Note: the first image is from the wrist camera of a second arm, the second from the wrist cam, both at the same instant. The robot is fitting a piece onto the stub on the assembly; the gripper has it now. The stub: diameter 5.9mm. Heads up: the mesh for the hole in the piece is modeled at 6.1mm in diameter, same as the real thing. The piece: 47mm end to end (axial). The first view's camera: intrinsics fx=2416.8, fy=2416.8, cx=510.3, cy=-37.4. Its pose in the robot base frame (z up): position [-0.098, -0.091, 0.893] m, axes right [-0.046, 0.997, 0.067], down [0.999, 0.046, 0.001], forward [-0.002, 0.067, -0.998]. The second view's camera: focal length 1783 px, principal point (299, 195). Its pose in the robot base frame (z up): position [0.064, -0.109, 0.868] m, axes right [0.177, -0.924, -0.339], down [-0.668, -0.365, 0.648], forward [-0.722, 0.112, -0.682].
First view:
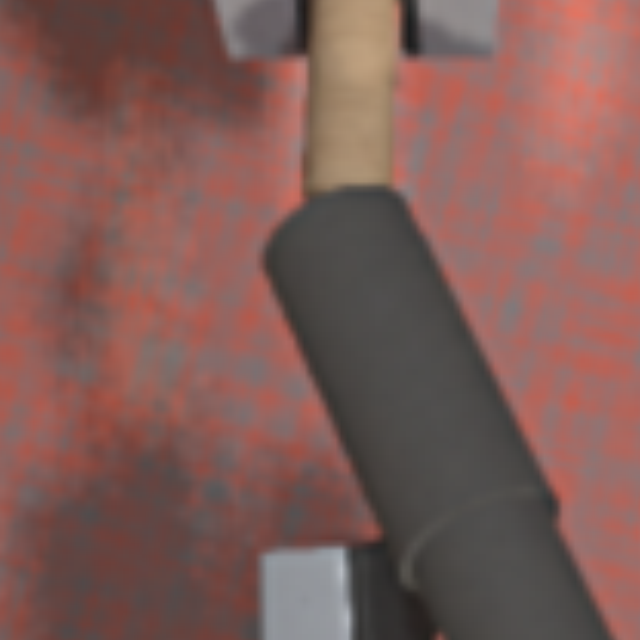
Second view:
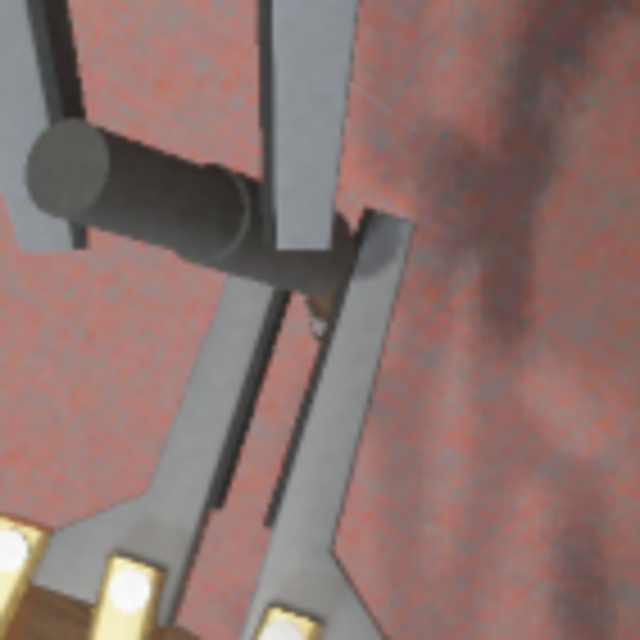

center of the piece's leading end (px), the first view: (334, 234)
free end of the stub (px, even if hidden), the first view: (345, 204)
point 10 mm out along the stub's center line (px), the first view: (339, 345)
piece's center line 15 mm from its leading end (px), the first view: (424, 423)
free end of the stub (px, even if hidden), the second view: (315, 239)
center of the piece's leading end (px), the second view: (314, 249)
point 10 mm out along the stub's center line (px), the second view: (311, 223)
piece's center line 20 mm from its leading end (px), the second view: (223, 219)
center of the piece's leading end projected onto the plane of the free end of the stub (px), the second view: (315, 254)
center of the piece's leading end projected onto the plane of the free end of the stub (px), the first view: (336, 192)

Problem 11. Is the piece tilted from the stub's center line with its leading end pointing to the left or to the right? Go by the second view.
right

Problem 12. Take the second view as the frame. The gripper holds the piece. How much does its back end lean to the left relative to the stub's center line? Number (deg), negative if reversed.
25

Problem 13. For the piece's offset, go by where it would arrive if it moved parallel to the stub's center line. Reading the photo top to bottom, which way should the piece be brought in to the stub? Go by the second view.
Toward the top

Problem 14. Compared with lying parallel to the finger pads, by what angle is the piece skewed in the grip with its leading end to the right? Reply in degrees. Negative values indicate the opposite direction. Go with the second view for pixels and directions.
28
